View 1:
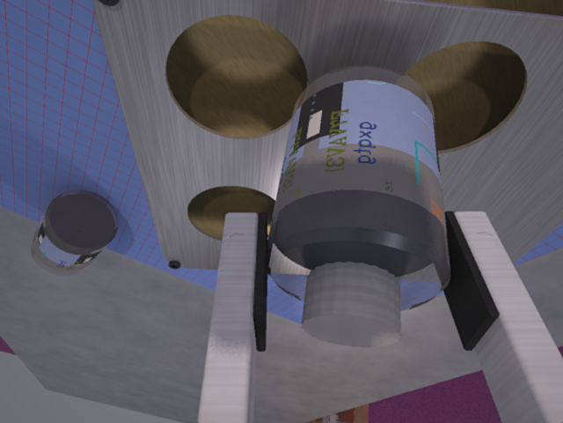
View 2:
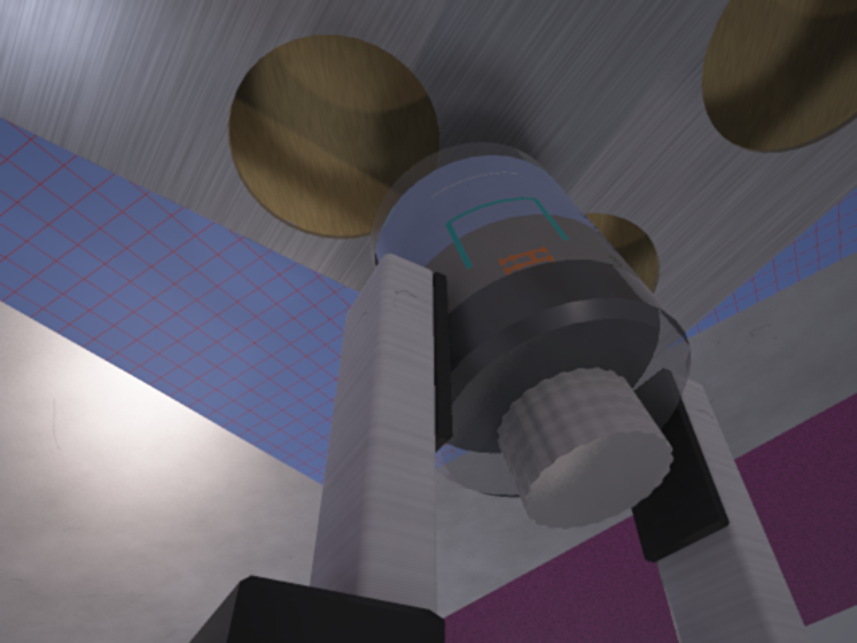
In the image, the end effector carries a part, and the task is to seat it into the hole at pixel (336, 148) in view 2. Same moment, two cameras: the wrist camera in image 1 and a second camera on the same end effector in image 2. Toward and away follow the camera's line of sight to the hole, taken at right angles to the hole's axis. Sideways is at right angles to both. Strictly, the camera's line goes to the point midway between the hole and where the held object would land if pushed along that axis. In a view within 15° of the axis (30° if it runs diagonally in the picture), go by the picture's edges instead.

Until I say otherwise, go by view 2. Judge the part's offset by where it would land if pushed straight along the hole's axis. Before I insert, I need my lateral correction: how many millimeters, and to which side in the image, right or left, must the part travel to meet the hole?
26.9 mm, left
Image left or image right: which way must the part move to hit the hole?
Image left
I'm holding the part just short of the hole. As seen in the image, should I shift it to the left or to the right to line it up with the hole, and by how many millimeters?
To the left, 26.9 mm
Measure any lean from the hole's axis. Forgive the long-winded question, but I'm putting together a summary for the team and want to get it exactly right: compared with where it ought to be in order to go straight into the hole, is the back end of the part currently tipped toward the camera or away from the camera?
Away
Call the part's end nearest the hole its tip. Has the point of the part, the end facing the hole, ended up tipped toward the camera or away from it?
Toward the camera
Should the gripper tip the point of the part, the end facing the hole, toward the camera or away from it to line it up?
Away from it
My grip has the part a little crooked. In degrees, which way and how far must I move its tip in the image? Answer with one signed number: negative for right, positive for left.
-9°
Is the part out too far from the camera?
Yes
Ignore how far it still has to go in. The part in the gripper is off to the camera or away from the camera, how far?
Away from the camera, 18.4 mm.
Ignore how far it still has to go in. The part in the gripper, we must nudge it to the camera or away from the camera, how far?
To the camera, 18.4 mm.
